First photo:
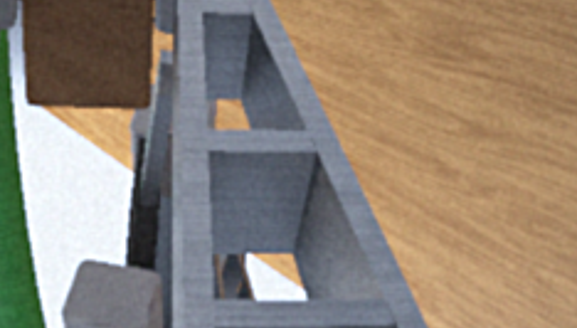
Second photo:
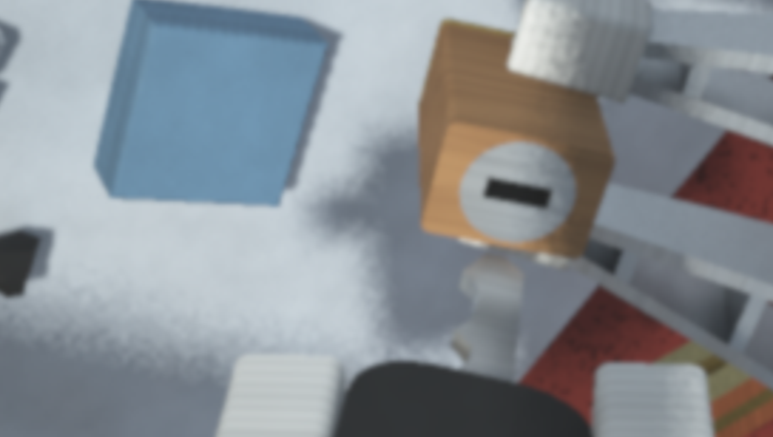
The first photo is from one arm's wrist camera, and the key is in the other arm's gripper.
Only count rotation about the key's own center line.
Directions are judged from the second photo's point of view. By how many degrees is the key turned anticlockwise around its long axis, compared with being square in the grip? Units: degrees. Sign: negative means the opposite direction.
-13
